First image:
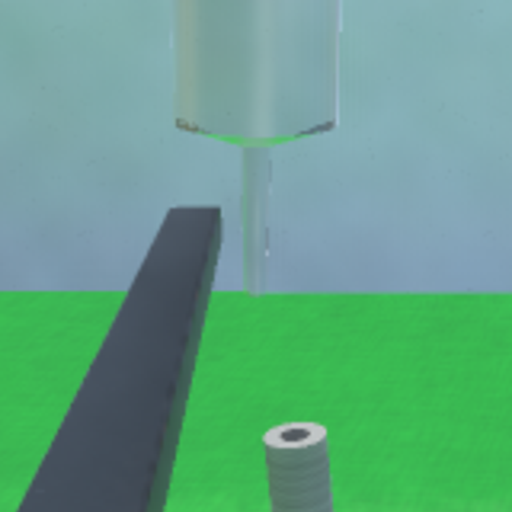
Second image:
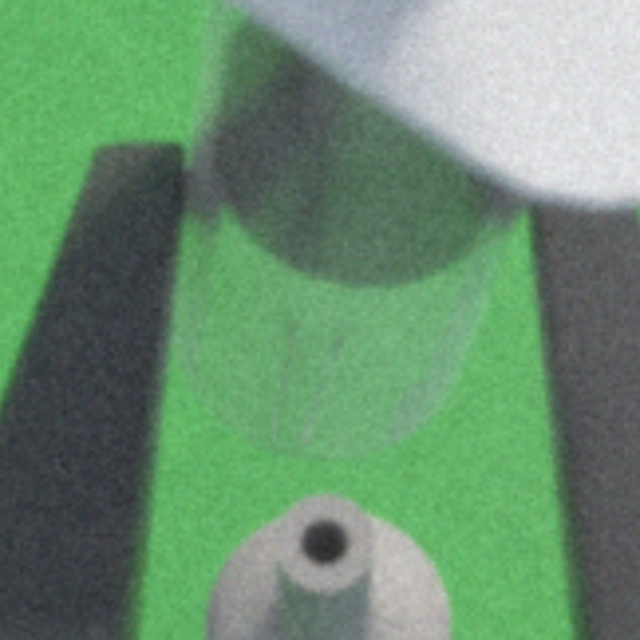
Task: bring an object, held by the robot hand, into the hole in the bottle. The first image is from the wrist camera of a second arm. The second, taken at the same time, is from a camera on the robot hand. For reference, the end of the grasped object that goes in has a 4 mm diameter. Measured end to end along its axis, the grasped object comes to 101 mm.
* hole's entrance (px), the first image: x=295, y=434
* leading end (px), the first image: x=255, y=293
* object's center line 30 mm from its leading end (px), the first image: x=256, y=77
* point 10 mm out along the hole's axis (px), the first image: x=288, y=368
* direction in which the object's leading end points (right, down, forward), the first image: [-0.02, 0.98, 0.20]
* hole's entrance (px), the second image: x=324, y=542
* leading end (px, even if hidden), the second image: x=291, y=428
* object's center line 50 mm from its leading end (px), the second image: x=358, y=167
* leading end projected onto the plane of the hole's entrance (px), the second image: x=296, y=508
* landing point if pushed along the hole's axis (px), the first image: x=269, y=432

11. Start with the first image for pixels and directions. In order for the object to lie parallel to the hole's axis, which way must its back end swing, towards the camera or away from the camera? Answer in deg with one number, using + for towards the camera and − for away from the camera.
2.3

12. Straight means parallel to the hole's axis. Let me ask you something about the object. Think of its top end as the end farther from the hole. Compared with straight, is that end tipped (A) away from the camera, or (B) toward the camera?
A

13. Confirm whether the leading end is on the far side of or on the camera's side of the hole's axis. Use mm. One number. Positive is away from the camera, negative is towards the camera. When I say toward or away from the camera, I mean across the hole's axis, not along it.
1.9

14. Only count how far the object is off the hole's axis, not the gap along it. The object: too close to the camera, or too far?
Too far

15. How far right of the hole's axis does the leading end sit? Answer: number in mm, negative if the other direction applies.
-3.5

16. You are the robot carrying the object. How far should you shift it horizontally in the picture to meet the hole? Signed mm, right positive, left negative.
+3.5 mm

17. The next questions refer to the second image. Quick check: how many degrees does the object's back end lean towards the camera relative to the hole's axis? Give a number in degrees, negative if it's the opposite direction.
0.4
